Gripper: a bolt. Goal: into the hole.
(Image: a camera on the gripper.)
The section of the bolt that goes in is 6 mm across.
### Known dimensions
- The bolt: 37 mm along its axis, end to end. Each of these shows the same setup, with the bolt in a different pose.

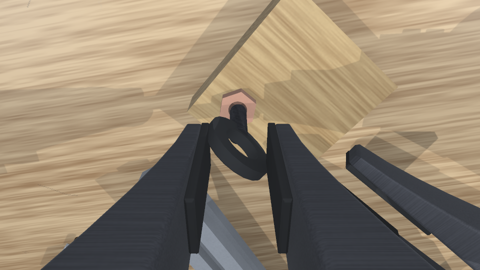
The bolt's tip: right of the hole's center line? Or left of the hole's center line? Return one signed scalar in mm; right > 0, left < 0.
0.2

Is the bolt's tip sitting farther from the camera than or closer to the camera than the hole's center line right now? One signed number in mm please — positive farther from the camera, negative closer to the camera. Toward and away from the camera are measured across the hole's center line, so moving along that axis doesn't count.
0.3

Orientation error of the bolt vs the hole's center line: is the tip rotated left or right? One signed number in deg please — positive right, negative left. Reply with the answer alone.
-0.1

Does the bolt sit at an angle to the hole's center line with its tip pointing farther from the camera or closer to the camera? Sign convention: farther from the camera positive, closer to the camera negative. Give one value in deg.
0.1
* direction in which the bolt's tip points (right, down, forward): [0.00, -0.46, 0.89]

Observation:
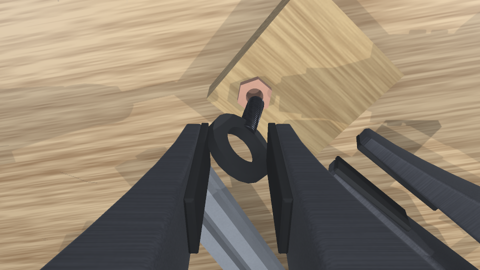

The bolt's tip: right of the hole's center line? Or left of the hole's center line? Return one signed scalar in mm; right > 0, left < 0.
0.3

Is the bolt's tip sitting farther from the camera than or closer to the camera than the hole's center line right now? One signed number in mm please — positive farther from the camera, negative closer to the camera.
-1.5

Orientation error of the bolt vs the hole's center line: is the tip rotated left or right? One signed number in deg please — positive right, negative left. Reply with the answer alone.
13.5

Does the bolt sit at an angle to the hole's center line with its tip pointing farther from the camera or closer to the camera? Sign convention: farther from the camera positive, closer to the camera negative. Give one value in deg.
-6.5
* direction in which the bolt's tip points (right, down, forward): [0.21, -0.57, 0.80]

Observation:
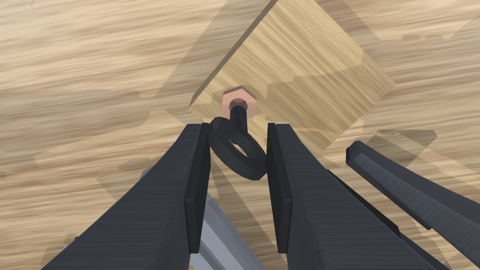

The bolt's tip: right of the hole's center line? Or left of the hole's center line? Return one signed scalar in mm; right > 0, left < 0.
0.0

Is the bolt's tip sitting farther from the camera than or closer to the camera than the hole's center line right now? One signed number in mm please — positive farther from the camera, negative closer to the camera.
1.5

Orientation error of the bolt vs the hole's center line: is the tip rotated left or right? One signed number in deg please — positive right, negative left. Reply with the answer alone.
0.0

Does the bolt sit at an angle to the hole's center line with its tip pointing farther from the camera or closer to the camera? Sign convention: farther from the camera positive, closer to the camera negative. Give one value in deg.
0.0
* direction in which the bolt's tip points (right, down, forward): [0.00, -0.45, 0.89]

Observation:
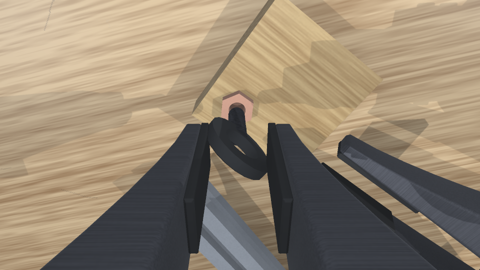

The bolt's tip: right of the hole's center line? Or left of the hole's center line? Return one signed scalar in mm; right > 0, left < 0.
-0.2

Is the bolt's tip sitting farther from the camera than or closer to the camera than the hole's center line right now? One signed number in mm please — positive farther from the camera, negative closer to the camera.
-3.1

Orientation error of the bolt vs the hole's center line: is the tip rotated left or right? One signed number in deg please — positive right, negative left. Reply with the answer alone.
-1.3

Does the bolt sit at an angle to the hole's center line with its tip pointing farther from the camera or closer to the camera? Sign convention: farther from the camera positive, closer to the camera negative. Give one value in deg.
2.7
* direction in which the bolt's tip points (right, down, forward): [-0.02, -0.42, 0.91]

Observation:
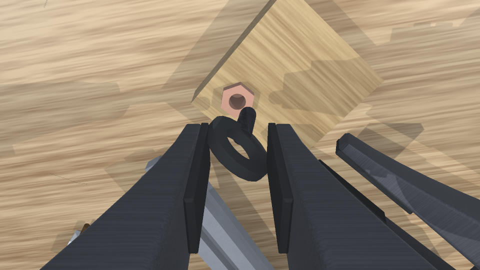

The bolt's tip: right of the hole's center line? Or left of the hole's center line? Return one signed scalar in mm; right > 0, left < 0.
3.9

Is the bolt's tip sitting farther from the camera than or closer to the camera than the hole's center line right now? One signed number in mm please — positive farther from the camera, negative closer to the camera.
0.1

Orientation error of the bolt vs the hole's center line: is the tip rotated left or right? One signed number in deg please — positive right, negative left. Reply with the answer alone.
7.4

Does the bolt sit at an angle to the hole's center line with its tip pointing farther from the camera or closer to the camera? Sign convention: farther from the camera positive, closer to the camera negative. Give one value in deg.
2.2
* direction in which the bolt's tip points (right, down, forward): [0.13, -0.43, 0.89]

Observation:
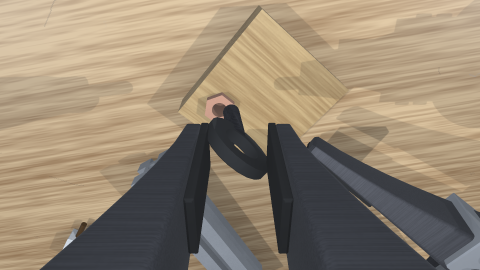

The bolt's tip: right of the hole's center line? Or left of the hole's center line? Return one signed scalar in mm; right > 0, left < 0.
4.6

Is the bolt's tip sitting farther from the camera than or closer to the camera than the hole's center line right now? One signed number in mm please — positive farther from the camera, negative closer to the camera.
-10.0

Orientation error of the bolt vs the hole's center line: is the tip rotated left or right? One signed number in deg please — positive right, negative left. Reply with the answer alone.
-3.9

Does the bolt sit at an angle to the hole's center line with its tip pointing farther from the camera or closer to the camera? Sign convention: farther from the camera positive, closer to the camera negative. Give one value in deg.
0.3
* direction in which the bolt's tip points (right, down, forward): [-0.09, -0.46, 0.88]

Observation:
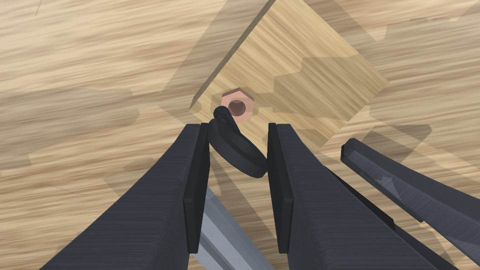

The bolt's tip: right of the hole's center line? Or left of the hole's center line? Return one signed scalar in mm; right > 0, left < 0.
-5.6

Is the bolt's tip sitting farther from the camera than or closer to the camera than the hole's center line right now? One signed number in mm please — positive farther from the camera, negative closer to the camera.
-0.5

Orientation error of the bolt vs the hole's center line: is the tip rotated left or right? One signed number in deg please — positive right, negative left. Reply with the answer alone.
-12.5

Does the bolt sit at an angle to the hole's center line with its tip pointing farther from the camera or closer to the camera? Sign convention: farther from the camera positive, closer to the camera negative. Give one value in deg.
1.8
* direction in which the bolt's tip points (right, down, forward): [-0.22, -0.44, 0.87]

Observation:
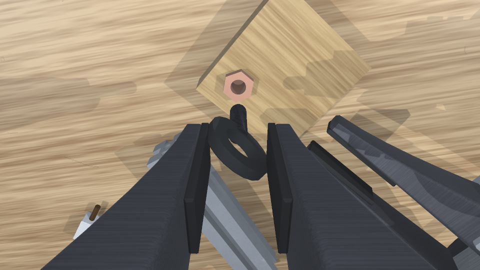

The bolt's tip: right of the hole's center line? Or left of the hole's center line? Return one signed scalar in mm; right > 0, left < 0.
0.0

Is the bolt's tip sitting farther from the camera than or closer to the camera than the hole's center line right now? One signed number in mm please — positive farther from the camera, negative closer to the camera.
0.0

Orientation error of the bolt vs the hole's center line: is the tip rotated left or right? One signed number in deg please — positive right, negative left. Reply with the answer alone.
0.0

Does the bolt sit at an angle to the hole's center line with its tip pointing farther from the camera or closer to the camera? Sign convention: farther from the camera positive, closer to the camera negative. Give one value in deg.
0.0
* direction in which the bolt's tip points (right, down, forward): [0.00, -0.47, 0.88]
